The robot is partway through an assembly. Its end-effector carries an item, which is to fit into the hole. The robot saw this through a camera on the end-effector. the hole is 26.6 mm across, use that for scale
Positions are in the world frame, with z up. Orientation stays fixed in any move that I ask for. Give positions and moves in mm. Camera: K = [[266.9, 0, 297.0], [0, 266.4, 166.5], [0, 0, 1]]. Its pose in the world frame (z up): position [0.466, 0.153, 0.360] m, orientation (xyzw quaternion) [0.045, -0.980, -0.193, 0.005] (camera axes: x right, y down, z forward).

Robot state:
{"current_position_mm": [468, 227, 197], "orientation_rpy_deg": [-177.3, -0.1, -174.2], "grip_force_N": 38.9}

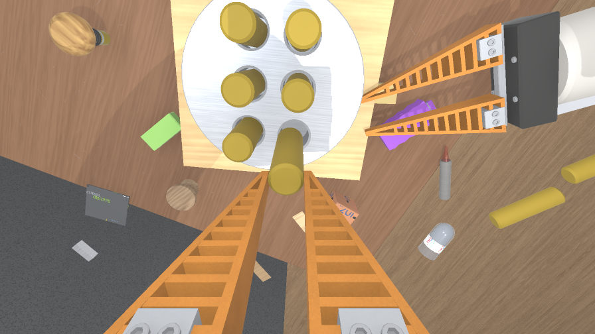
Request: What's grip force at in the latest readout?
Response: 38.9 N
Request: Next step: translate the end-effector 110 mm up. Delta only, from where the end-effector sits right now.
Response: [0, 0, 110]
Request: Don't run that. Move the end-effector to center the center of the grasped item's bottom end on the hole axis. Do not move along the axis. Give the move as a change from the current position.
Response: [-3, -3, 0]
